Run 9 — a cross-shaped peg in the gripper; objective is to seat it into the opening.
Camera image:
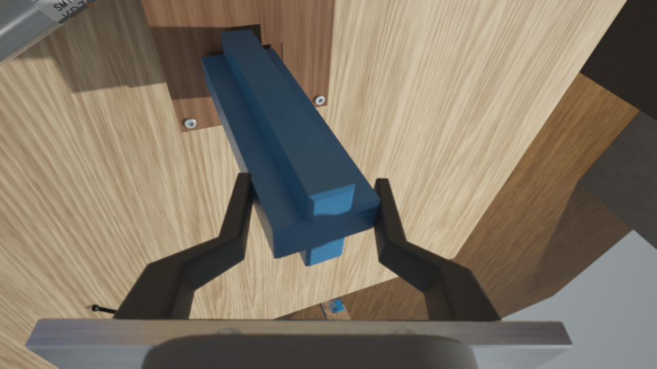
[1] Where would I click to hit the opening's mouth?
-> (248, 60)
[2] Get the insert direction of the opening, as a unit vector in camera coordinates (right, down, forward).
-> [-0.38, -0.70, 0.61]
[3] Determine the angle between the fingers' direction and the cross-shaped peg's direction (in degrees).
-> 22°
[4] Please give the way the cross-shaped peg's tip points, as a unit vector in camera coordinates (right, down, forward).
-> [-0.40, -0.67, 0.62]
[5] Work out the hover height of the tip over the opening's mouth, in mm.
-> 1.6 mm
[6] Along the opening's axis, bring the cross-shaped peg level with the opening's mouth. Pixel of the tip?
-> (238, 63)
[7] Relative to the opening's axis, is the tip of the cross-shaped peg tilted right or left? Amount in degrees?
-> Left, 2°
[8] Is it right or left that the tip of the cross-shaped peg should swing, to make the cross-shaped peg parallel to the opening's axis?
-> Right
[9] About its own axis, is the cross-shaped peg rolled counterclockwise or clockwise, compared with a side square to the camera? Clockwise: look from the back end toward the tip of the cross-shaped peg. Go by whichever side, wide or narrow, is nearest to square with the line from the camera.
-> Clockwise
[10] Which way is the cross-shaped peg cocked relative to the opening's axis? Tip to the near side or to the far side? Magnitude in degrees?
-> Far side, 1°
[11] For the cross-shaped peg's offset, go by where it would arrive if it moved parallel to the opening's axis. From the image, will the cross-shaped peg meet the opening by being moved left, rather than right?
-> No
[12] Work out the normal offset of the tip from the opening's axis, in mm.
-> 5.0 mm
